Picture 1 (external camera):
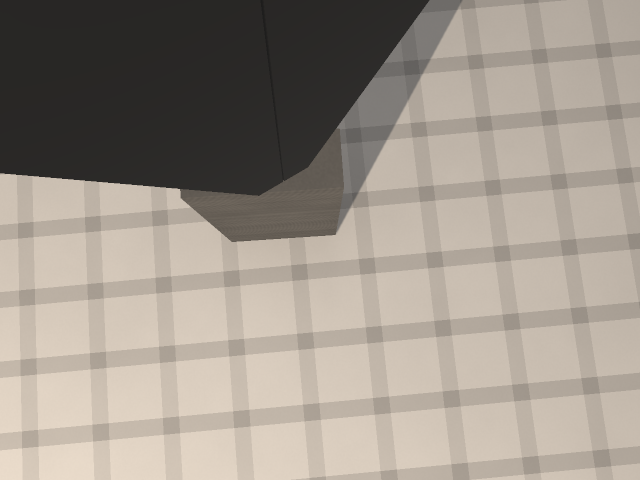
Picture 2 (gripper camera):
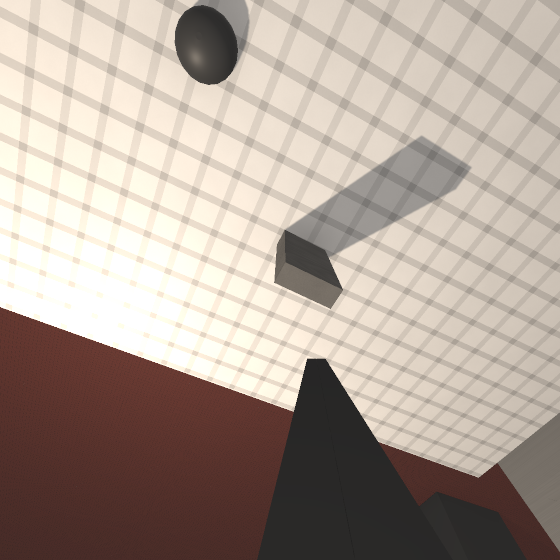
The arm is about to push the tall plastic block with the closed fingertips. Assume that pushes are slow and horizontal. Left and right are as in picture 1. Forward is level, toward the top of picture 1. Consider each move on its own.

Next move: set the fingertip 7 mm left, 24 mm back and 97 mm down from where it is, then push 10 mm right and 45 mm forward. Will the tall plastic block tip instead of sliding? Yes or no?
Yes

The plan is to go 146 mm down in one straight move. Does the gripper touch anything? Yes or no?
Yes
